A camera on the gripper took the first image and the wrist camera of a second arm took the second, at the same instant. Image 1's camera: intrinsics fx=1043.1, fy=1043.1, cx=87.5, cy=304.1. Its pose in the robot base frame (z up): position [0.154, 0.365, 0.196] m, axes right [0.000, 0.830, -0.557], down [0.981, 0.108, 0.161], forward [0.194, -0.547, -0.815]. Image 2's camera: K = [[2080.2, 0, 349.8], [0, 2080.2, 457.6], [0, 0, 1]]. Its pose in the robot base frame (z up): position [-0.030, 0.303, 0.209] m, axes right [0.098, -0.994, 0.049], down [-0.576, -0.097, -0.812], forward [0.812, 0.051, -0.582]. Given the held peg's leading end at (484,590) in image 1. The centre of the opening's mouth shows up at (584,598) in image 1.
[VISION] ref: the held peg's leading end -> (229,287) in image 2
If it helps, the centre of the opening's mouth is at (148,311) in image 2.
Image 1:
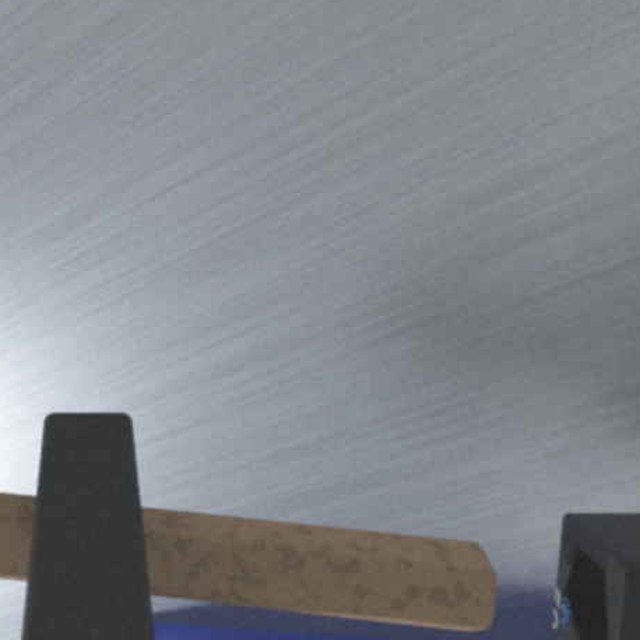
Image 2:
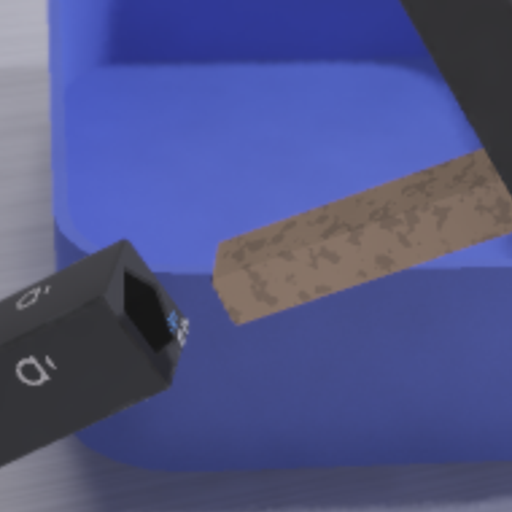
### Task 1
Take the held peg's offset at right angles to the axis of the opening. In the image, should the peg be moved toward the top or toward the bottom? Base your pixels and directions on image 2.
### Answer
Top
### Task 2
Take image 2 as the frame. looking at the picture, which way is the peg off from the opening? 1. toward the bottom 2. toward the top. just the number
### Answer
1
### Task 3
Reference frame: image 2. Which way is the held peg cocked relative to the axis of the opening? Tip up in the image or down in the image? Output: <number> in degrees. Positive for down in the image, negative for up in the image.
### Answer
-6
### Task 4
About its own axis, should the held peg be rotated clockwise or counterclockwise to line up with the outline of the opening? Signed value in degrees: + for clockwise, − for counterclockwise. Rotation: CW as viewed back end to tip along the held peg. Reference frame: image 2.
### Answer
-5
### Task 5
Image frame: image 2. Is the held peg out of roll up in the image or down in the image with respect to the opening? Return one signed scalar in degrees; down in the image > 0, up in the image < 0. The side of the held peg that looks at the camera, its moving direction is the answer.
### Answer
-5
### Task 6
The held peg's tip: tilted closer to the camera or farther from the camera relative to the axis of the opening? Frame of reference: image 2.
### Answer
farther
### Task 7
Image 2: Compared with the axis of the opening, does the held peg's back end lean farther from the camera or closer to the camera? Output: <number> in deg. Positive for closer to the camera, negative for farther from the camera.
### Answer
+2
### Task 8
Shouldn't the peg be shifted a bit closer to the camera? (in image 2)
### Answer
Yes
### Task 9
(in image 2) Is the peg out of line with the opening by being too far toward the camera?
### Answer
No
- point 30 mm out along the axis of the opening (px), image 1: (359,598)
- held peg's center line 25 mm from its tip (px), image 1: (298,570)
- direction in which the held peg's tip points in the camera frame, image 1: [0.99, 0.09, -0.07]
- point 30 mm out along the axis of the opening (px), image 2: (327,224)
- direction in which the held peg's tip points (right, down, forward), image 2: [-0.88, 0.26, 0.39]
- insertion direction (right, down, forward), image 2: [-0.85, 0.37, 0.37]
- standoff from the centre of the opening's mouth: 12.6 mm
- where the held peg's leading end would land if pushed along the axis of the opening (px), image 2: (156,322)
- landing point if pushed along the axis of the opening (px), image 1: (577,590)
